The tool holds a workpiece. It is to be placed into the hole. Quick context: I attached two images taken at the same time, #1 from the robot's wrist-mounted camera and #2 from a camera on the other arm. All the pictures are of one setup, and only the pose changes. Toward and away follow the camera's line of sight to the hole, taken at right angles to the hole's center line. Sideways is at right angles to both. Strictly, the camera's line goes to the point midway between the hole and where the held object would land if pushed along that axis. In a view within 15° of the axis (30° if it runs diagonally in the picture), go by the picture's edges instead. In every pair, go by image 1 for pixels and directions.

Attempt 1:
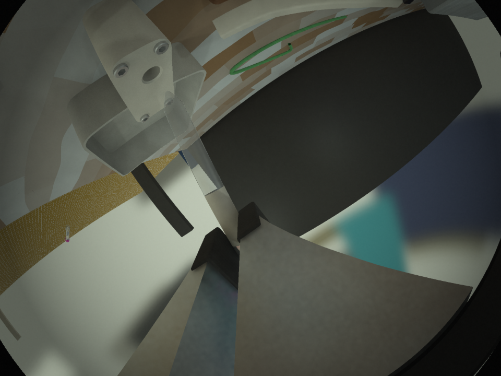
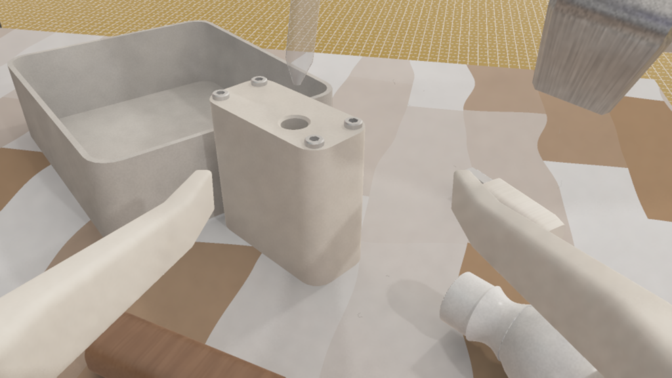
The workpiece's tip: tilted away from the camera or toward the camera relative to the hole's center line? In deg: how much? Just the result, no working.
away, 2.1 degrees
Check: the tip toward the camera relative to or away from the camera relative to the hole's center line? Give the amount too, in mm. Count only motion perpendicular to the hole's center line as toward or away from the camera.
toward, 2.3 mm

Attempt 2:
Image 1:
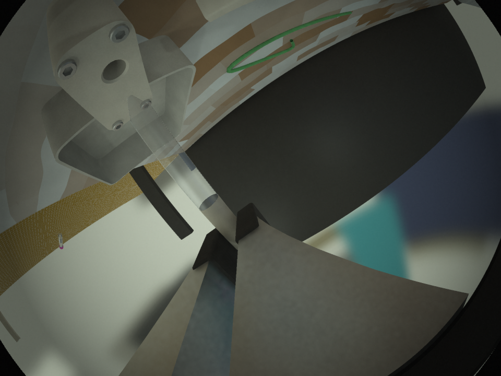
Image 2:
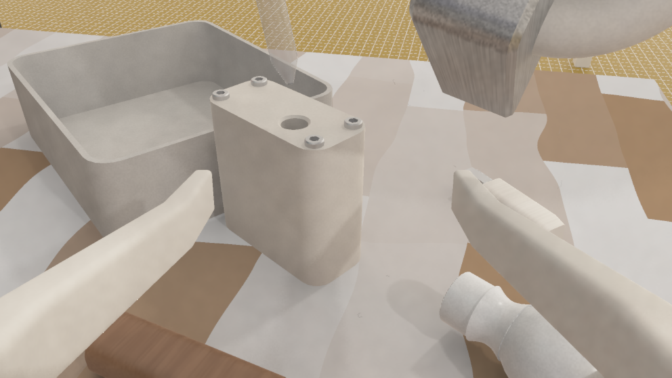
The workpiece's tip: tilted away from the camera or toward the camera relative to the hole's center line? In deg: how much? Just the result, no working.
toward, 14.4 degrees
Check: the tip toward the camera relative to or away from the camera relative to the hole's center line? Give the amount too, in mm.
away, 1.6 mm

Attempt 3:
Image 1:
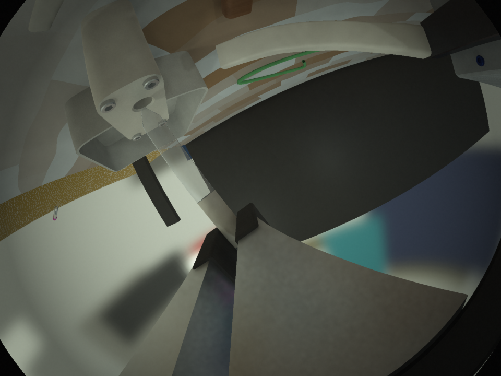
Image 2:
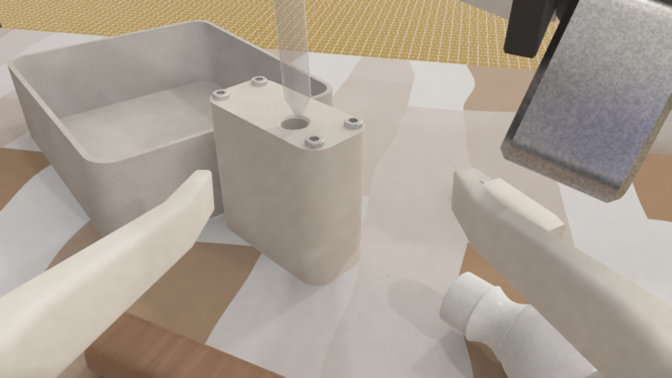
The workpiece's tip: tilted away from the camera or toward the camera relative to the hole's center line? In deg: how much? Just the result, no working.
away, 5.9 degrees
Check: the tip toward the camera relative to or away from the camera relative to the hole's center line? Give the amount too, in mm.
toward, 1.8 mm
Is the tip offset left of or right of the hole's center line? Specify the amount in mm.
left, 0.9 mm

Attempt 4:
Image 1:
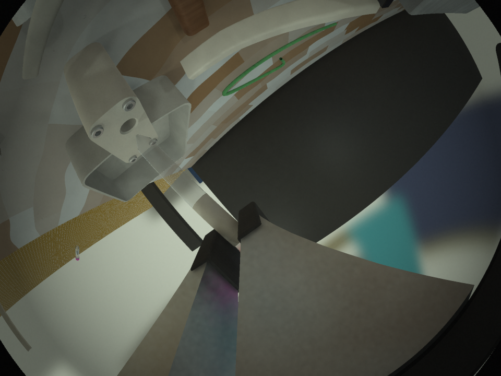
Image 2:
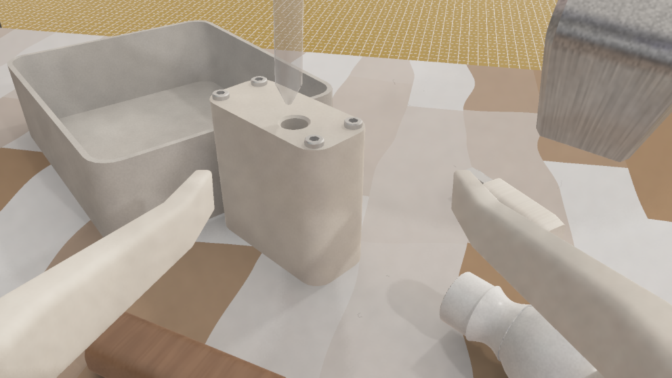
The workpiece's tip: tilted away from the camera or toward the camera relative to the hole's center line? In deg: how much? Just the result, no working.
away, 10.1 degrees
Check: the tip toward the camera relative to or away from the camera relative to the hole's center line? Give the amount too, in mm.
away, 1.9 mm
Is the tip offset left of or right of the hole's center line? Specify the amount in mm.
right, 0.8 mm
